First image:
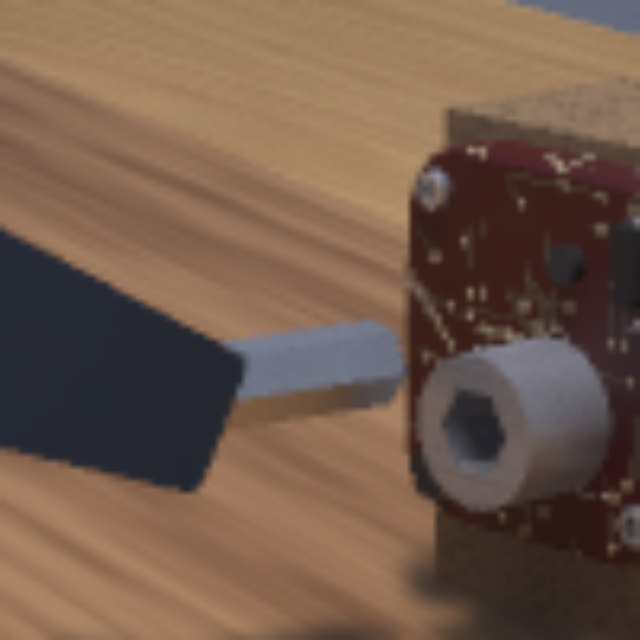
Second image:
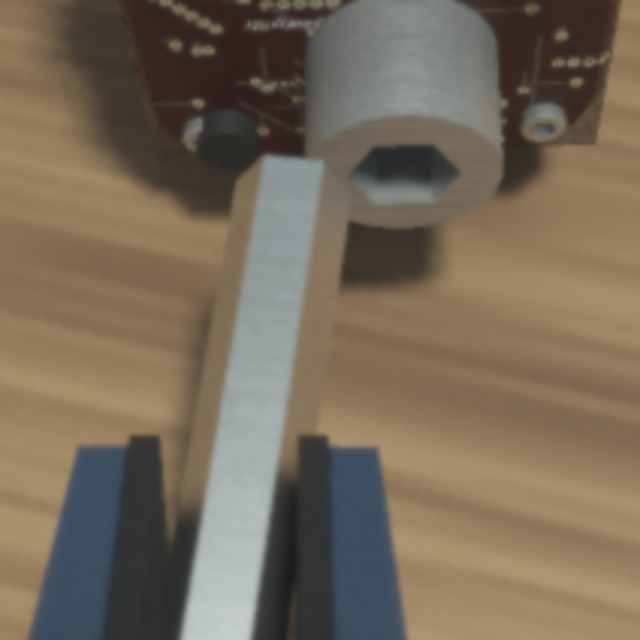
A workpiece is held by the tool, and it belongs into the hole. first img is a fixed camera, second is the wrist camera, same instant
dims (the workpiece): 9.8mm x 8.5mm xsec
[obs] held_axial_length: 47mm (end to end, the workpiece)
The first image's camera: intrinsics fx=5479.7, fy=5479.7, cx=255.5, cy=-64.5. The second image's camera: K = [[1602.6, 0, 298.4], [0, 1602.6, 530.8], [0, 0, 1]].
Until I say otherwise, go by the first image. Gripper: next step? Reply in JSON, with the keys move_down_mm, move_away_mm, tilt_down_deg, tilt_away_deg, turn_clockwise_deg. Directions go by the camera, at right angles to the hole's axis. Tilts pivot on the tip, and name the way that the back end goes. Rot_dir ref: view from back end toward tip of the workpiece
{"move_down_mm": 9.7, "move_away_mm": -6.4, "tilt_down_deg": 3, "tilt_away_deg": -7, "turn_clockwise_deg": -4}
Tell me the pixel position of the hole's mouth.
[473, 432]
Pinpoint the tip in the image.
[384, 361]
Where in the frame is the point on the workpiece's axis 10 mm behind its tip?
[311, 372]
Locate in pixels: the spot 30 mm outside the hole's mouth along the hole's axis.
[276, 475]
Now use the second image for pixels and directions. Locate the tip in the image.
[295, 181]
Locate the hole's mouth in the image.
[403, 174]
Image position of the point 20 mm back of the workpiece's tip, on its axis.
[260, 393]
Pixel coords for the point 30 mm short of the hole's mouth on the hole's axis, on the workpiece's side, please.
[412, 483]
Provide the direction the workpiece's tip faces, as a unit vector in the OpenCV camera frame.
[0.14, -0.93, 0.35]
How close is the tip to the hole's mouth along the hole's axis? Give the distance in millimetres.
5 mm
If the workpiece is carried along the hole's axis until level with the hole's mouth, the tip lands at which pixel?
[295, 131]
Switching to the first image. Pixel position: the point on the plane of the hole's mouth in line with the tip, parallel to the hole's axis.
[416, 354]
